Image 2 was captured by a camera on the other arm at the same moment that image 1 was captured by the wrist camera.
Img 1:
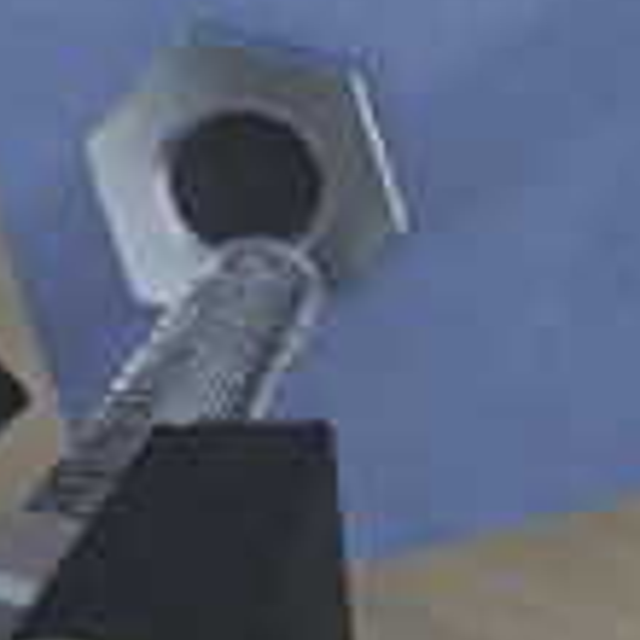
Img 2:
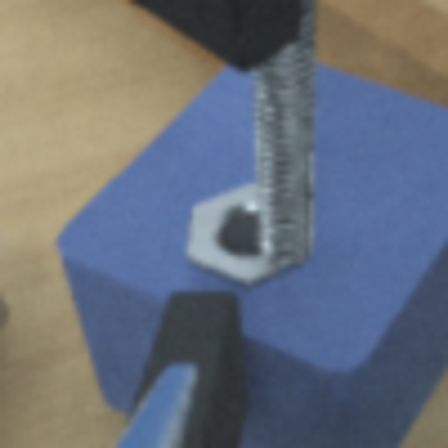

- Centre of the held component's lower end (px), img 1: (262, 293)
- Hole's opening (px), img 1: (242, 188)
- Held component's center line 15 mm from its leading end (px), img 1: (202, 381)
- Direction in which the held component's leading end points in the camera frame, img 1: [0.02, -0.29, 0.96]
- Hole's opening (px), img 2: (249, 229)
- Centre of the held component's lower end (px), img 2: (286, 247)
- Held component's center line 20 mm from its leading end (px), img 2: (284, 146)
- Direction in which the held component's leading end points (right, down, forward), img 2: [-0.07, 0.62, 0.78]
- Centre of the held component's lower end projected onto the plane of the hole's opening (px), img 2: (286, 249)
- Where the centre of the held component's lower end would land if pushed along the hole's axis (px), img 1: (263, 292)
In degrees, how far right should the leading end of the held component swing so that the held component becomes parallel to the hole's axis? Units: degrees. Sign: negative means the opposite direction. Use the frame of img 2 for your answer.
2.2
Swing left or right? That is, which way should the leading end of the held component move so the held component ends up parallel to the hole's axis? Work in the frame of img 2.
Right
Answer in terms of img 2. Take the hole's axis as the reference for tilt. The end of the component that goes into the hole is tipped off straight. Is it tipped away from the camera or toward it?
away
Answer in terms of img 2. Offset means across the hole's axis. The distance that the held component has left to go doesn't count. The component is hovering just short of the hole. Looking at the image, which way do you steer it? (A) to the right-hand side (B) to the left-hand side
B
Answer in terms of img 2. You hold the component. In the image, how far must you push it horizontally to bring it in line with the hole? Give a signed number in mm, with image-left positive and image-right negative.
+5 mm
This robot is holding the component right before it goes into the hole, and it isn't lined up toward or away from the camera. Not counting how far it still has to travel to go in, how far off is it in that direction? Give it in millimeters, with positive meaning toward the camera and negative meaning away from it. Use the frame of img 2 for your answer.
+5 mm
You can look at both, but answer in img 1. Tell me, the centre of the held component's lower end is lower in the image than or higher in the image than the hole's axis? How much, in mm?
7 mm lower
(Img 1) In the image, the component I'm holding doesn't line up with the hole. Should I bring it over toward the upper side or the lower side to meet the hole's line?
upper
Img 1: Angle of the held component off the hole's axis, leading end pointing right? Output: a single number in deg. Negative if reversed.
-0.3
